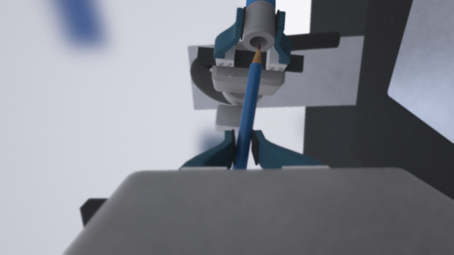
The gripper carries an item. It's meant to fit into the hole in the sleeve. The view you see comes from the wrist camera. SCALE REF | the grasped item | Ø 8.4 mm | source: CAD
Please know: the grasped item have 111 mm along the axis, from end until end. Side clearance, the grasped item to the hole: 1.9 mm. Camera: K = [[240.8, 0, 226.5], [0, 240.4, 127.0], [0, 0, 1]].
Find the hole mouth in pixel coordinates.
[258, 42]
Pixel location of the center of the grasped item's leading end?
[259, 45]
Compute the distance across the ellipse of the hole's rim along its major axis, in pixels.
18 px
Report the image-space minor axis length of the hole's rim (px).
12 px
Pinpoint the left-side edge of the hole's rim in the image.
[249, 42]
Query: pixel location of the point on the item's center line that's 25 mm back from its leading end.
[254, 76]
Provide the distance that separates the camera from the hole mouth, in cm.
17.5 cm
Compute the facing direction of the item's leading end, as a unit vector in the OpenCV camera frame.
[0.18, -0.93, 0.31]
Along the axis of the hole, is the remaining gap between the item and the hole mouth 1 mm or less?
yes
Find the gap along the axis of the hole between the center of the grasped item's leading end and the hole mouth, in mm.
0.2 mm
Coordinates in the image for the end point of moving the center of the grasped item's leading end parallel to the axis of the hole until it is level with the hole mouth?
[259, 44]
